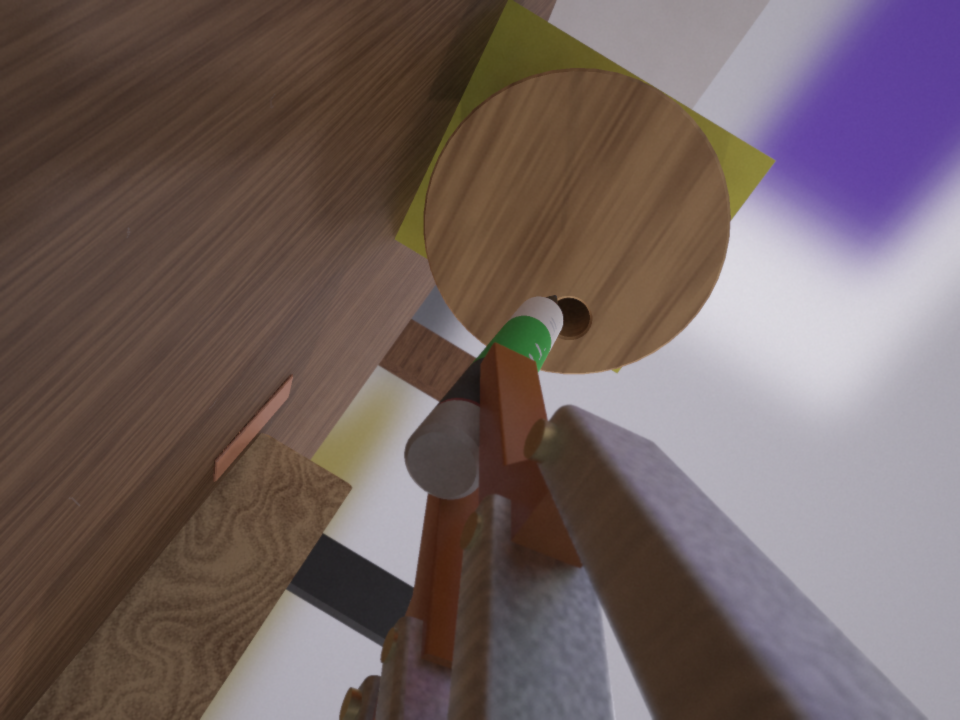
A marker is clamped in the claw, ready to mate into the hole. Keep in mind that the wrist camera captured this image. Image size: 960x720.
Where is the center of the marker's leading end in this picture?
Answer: (554, 297)
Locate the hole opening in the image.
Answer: (568, 318)
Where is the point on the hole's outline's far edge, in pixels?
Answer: (562, 336)
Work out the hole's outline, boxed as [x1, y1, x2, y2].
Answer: [548, 298, 589, 337]
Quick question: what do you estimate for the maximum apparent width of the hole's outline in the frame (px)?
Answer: 42 px
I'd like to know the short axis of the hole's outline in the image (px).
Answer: 39 px
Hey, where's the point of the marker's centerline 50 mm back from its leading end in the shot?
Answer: (524, 342)
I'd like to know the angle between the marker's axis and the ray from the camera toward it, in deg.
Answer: 16°
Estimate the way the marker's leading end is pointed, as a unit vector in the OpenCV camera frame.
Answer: [0.27, -0.32, 0.91]
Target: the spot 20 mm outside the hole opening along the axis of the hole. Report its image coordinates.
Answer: (562, 339)
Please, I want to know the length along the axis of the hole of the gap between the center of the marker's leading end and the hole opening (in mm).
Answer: 3.1 mm
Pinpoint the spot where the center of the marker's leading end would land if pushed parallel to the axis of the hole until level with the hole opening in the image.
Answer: (555, 294)
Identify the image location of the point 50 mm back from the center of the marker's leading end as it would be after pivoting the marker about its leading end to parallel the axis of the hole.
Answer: (532, 353)
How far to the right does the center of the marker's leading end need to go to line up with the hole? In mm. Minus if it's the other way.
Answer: 6.6
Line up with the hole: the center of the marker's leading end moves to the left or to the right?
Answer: Right
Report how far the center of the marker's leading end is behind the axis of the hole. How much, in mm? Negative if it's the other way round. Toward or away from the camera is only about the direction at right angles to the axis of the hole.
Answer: -6.6
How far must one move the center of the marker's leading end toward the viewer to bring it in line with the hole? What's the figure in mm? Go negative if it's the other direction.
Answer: -6.6
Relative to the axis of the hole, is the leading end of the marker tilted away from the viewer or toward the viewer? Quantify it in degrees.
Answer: Away, 3°
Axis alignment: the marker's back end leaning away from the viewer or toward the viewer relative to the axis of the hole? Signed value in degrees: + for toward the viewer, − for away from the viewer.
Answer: 3
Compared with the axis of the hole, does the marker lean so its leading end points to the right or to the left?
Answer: Right
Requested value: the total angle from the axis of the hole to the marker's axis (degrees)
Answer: 4°
